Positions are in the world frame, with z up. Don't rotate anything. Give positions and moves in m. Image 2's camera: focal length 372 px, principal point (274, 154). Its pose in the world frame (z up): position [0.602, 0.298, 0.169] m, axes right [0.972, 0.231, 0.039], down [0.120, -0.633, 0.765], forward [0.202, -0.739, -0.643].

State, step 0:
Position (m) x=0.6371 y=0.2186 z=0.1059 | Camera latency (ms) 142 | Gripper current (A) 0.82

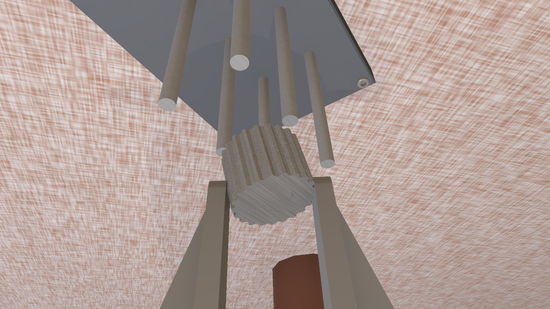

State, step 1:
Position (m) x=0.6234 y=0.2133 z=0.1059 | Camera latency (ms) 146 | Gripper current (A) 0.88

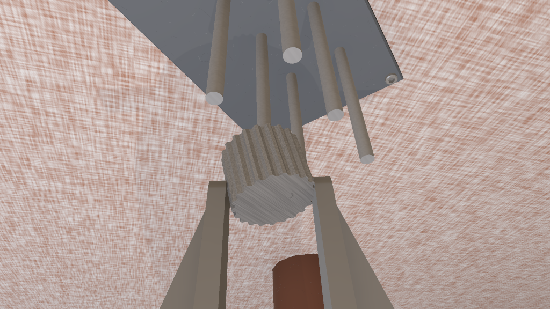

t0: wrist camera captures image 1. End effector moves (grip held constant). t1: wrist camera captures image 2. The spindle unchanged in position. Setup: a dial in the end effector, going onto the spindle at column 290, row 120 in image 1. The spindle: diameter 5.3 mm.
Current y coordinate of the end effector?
0.2133 m
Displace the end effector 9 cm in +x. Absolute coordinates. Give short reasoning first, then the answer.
Now at x=0.6234 y=0.2133 z=0.1059
Move by x=0.0900 y=0.0000 z=0.0000
x: 0.6234 + 0.0900 = 0.7134
y: 0.2133 + 0.0000 = 0.2133
z: 0.1059 + 0.0000 = 0.1059
Answer: x=0.7134 y=0.2133 z=0.1059
